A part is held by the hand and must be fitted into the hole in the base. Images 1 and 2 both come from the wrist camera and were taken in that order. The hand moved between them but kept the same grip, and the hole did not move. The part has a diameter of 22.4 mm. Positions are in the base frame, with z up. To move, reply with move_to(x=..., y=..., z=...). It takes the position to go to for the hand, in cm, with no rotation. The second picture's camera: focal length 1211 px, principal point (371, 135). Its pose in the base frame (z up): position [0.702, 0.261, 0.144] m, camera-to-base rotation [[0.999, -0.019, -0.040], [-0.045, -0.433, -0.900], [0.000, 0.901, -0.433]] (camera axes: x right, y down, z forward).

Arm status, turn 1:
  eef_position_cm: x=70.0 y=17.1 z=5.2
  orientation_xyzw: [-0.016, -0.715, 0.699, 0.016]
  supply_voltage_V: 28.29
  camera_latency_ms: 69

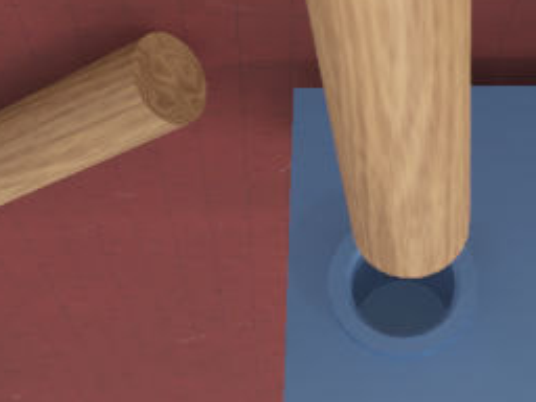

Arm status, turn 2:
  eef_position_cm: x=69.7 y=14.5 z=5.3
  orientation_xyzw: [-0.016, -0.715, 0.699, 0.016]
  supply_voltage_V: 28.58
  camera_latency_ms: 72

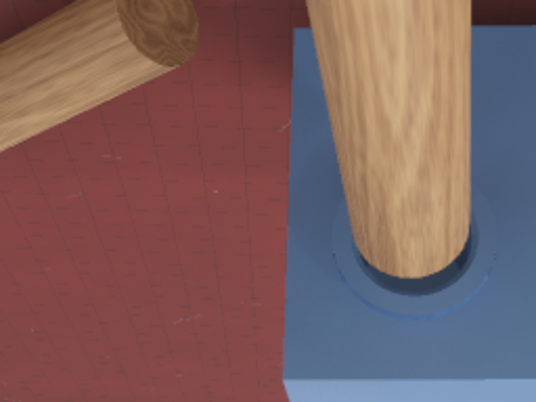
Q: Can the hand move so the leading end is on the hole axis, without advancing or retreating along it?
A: move_to(x=69.8, y=14.5, z=5.3)
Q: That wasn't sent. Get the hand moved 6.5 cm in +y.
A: move_to(x=69.7, y=21.0, z=5.3)
